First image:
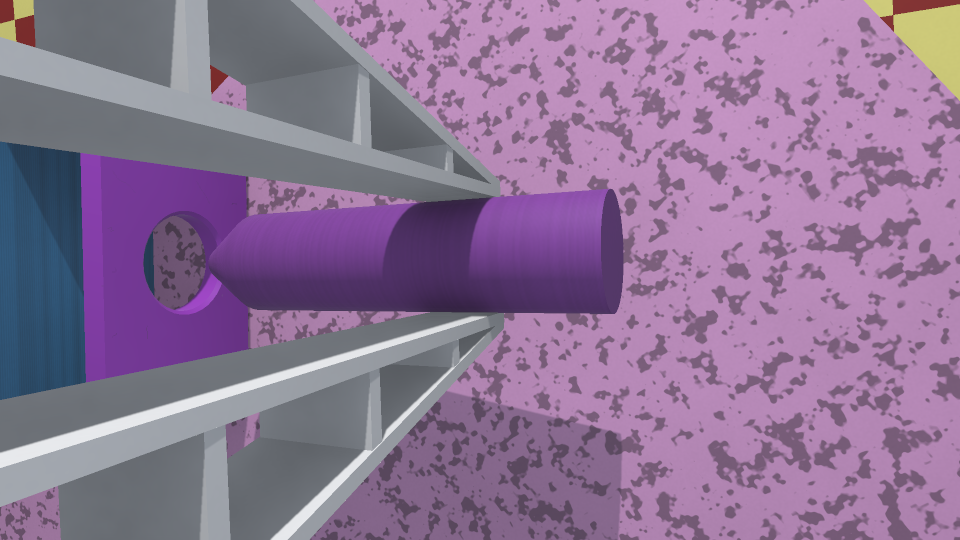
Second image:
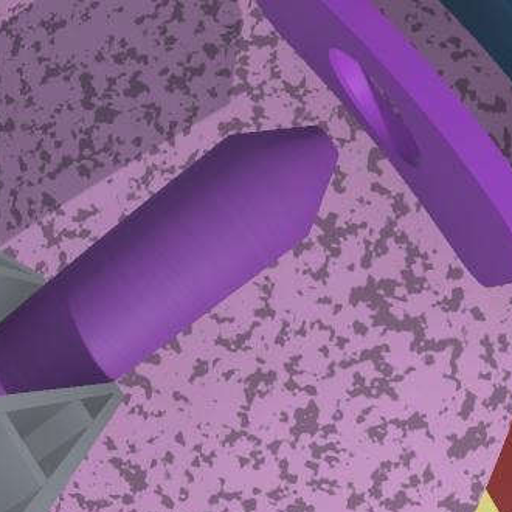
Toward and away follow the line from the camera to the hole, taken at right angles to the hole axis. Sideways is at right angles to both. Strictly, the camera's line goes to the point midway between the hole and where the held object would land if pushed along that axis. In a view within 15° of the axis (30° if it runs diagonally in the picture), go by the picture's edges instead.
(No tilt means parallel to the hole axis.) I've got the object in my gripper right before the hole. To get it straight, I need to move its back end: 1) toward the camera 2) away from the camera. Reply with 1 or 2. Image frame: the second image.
2
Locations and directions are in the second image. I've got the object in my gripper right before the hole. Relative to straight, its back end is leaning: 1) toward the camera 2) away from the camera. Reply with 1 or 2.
1
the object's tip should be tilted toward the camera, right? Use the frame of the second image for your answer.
yes
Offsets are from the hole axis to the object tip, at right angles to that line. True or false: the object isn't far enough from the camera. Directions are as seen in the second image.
True
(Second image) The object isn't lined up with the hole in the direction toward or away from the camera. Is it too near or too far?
Too near
